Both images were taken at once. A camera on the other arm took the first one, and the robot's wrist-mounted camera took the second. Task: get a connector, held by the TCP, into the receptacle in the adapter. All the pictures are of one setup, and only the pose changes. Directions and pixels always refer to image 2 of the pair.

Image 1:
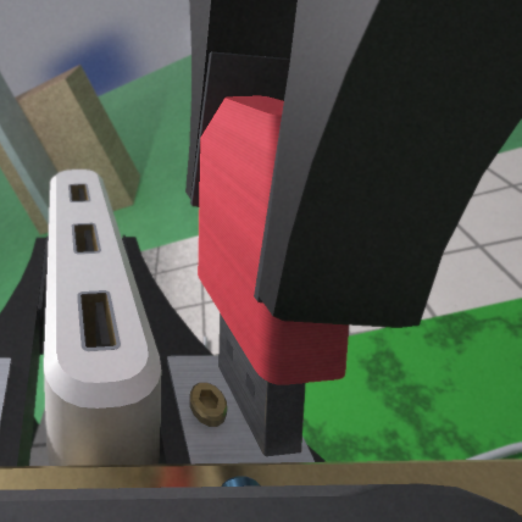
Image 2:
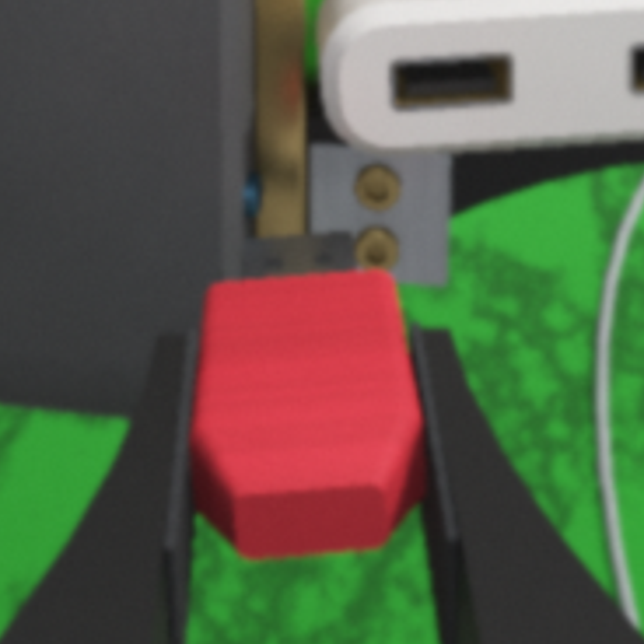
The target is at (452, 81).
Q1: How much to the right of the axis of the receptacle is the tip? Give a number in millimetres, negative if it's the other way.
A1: -19.9

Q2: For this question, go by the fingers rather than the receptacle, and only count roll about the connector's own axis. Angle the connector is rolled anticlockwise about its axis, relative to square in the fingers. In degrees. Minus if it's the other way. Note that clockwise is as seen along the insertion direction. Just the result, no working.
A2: 3.5

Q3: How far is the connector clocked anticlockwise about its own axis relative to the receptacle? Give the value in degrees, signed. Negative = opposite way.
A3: 0.9

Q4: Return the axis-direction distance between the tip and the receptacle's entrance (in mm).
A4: 0.8 mm

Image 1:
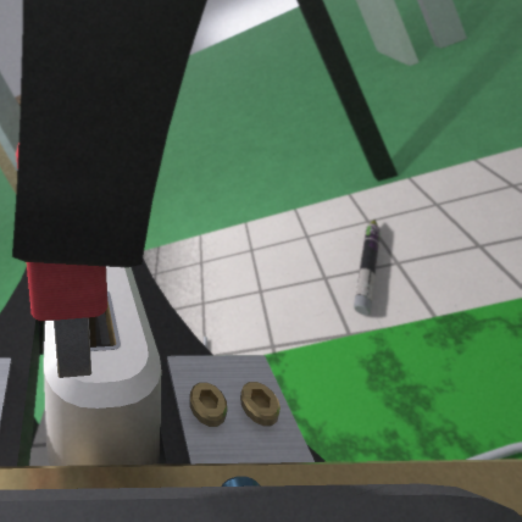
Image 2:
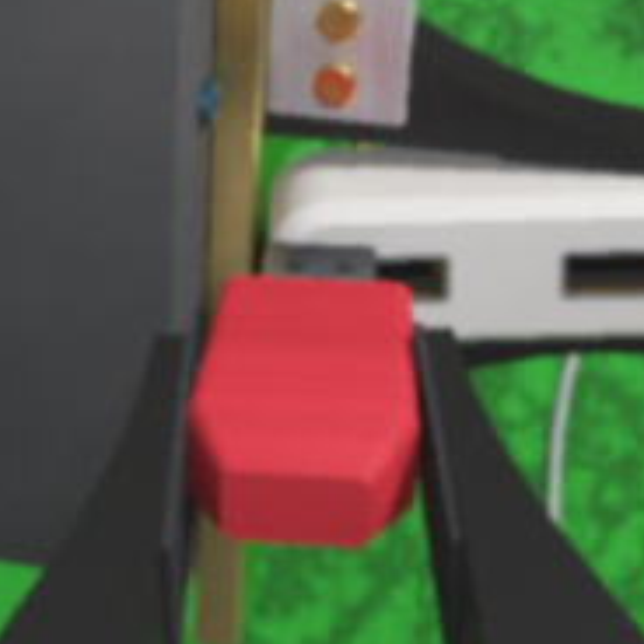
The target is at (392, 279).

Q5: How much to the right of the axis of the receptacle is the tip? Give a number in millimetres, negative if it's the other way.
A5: -7.5

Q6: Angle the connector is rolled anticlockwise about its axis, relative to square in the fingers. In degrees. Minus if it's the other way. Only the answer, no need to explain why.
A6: -1.4

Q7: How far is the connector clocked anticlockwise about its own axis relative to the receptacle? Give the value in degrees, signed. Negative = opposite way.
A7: -1.3

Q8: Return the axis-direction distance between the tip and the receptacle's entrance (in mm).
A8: 3.4 mm

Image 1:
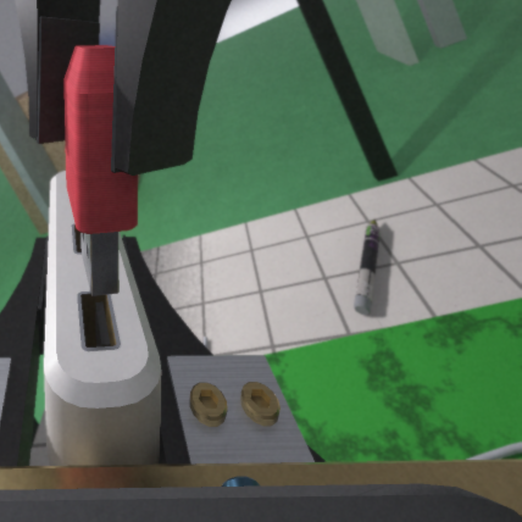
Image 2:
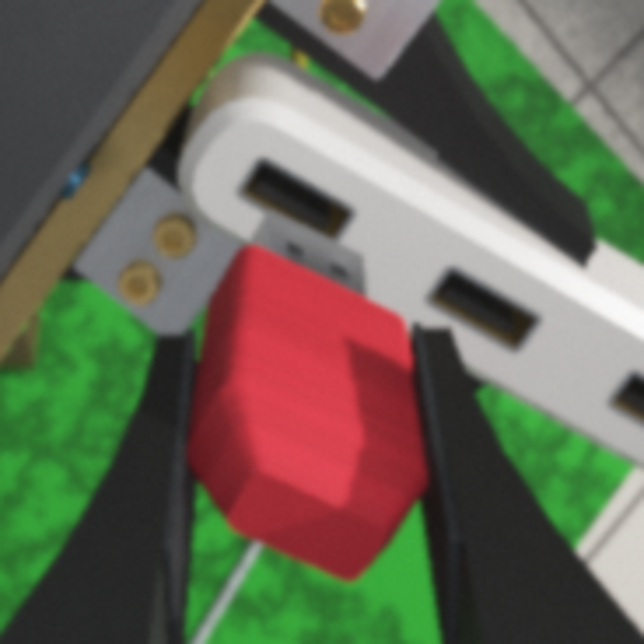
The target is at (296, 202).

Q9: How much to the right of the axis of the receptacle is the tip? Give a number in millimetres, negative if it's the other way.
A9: 1.3

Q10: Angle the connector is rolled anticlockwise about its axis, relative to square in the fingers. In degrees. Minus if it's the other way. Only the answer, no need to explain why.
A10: -28.7

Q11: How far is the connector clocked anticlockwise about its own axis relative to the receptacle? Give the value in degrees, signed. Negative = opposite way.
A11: 3.8

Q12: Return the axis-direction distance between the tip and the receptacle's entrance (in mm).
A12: 7.0 mm

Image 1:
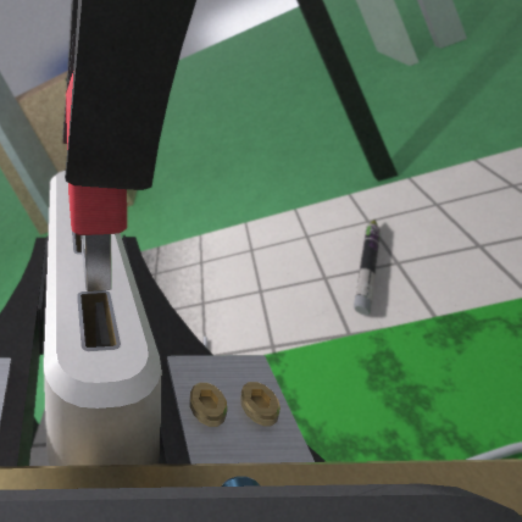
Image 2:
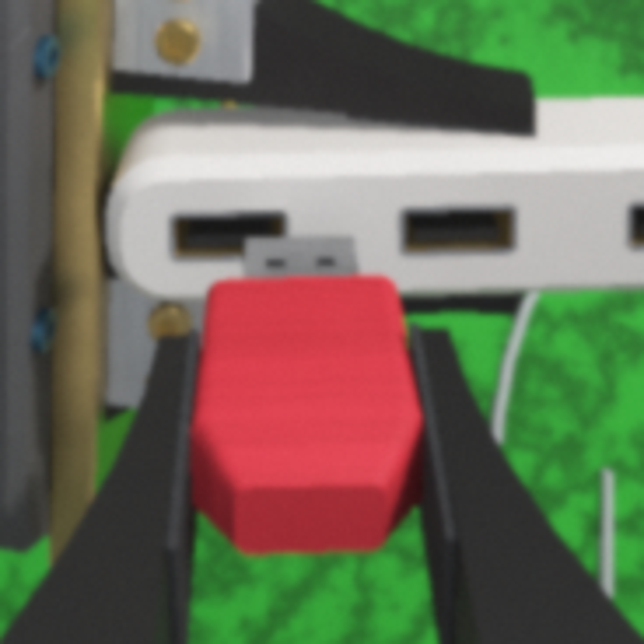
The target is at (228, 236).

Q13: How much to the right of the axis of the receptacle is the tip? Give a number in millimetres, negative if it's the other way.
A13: 8.0

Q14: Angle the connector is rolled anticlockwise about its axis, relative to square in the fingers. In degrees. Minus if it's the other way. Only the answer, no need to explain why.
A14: 0.0

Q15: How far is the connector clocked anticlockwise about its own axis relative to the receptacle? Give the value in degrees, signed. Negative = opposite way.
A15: 0.0

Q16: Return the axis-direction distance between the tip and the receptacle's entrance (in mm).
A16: 3.3 mm
